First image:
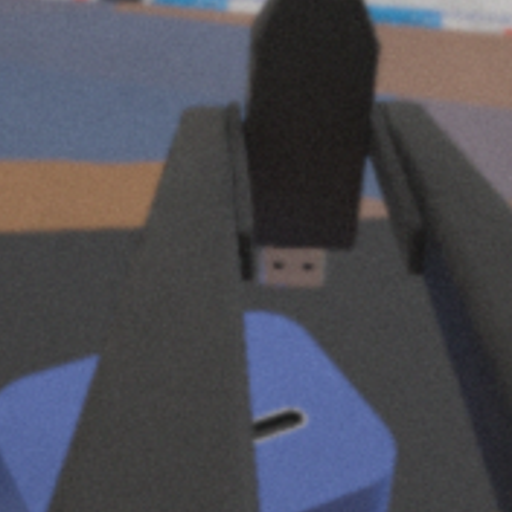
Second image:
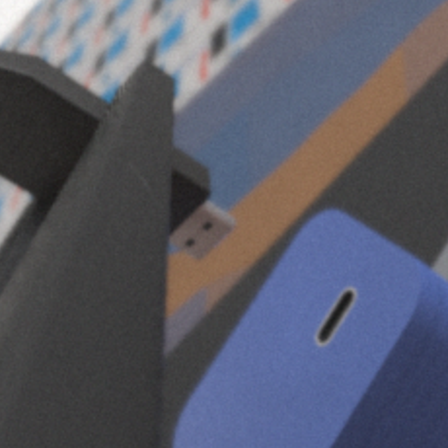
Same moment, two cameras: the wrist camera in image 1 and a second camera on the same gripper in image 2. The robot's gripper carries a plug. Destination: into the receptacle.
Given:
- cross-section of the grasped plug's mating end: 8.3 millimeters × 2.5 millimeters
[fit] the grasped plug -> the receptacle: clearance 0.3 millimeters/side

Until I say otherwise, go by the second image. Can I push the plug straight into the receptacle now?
No. Roll the plug 26° counterclockwise, as seen from its rear end. Then guide it straight in.
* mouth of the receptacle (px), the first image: [273, 424]
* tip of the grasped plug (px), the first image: [290, 281]
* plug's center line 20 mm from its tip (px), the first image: [304, 146]
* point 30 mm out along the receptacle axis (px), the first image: [293, 240]
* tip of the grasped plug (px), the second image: [216, 239]
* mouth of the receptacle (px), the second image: [336, 316]
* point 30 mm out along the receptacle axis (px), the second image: [181, 219]
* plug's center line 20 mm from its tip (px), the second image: [100, 167]
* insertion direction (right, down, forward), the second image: [0.72, 0.57, 0.39]
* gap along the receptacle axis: 23.9 mm
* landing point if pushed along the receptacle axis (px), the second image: [337, 315]
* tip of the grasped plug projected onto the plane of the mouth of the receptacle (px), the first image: [274, 424]
